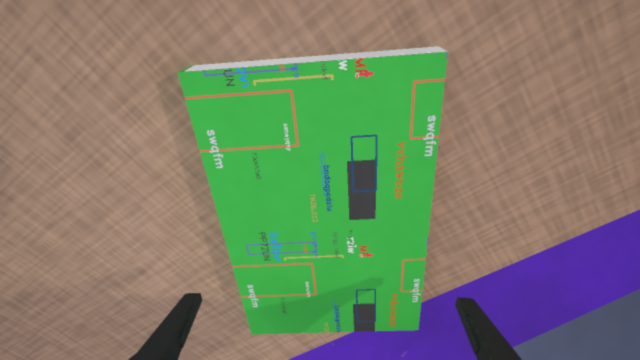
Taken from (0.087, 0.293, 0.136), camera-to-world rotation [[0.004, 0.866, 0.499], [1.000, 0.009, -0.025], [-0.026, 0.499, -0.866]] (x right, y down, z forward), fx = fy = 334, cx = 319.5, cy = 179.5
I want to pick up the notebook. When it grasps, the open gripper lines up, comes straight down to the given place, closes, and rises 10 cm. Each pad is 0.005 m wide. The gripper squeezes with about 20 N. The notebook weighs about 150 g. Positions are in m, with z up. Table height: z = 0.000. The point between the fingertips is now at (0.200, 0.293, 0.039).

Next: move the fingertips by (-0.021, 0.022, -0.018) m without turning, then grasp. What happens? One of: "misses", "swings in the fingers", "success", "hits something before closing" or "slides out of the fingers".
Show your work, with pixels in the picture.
Open fingertips: (256, 230) and (502, 233)
Their height above the table: 0.021 m
Way in: clear.
Between the pads: nothing. They close 0.008 m short of it.
Answer: misses
